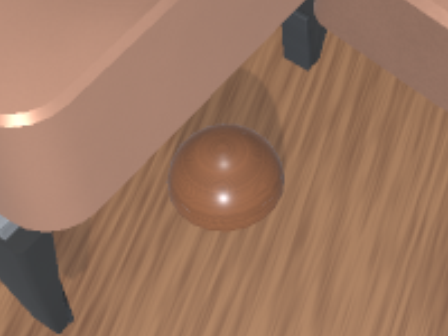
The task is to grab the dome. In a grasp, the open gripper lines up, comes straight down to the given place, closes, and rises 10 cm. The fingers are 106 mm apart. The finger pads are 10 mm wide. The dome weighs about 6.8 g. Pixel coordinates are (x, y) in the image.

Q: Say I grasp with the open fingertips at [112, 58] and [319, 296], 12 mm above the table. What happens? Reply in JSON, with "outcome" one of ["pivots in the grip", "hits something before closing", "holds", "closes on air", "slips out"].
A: {"outcome": "slips out"}
